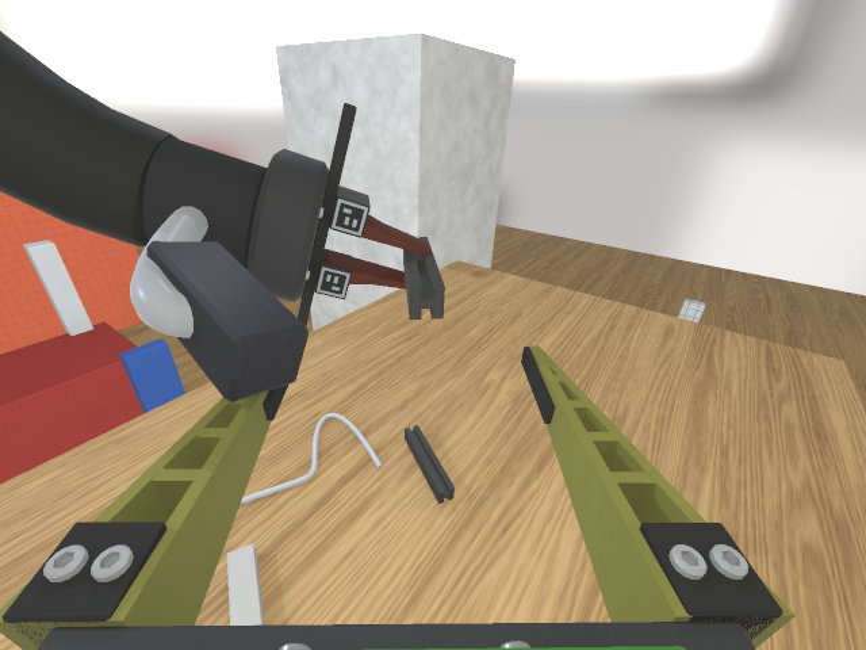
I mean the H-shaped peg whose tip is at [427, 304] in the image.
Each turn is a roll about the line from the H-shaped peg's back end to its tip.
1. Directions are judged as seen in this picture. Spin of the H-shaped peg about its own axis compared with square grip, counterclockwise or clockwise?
counterclockwise
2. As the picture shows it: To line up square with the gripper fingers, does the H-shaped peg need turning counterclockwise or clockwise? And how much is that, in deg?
18° clockwise
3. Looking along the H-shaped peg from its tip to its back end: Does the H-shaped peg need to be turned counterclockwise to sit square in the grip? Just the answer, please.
no
